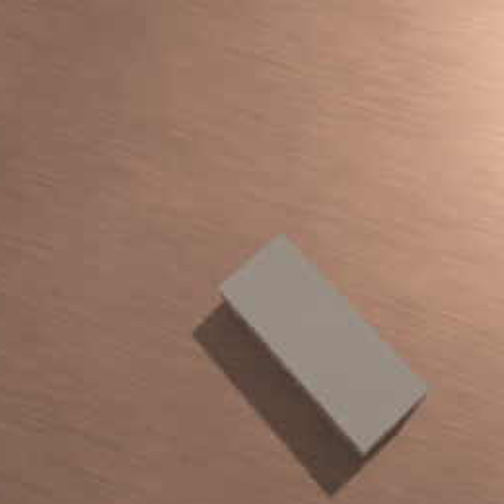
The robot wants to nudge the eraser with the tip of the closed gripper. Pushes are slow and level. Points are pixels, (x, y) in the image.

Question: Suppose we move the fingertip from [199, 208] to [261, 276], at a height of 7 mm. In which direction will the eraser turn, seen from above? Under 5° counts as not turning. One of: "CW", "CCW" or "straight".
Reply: straight
